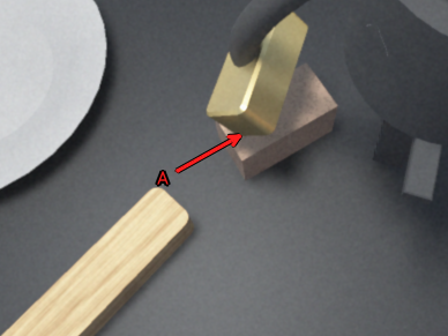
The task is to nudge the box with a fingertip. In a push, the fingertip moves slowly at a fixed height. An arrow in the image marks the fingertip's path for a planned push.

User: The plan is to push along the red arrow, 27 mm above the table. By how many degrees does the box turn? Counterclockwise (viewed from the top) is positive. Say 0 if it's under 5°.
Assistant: 0
